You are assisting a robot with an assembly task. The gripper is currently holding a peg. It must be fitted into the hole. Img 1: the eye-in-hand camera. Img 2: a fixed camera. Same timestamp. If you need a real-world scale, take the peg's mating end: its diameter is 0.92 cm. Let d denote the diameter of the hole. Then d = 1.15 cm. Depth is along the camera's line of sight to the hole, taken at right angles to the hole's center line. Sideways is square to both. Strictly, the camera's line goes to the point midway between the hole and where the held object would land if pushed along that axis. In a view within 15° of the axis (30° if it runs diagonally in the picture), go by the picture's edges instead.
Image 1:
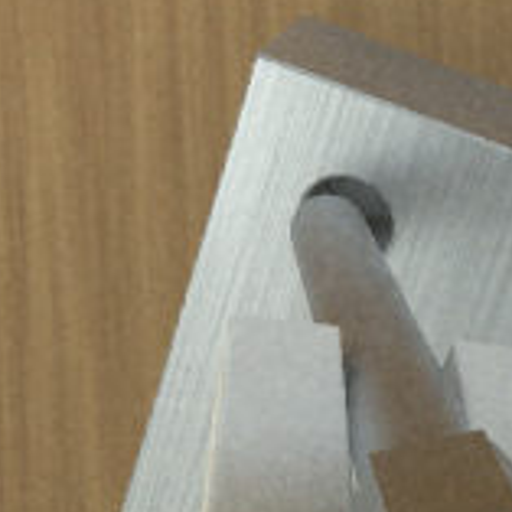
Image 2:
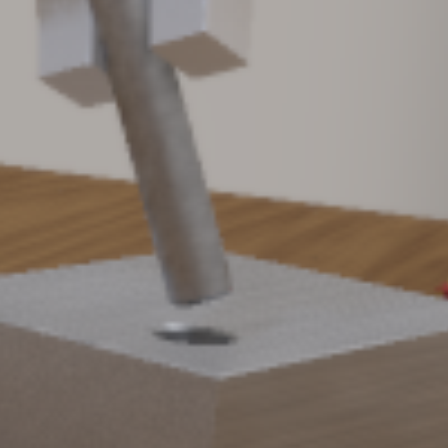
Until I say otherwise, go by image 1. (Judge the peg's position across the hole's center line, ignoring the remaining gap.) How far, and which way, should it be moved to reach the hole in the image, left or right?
2 mm right
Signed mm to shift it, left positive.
-2 mm
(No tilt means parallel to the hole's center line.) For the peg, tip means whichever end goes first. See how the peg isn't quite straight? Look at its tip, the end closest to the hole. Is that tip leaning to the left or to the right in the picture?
Left
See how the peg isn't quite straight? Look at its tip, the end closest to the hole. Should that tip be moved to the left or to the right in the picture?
Right
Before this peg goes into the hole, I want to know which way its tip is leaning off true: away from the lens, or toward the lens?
Away from the lens
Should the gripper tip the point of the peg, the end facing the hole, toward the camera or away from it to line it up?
Toward the camera
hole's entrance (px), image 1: [345, 223]
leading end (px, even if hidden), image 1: [327, 230]
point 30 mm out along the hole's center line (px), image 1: [286, 343]
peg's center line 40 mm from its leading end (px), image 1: [401, 419]
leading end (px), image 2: [202, 300]
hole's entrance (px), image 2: [194, 334]
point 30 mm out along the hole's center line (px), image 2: [212, 123]
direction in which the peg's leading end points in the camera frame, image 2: [0.27, 0.96, 0.07]
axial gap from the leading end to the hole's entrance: 5 mm
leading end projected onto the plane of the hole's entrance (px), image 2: [199, 337]
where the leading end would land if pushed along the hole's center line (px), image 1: [335, 213]
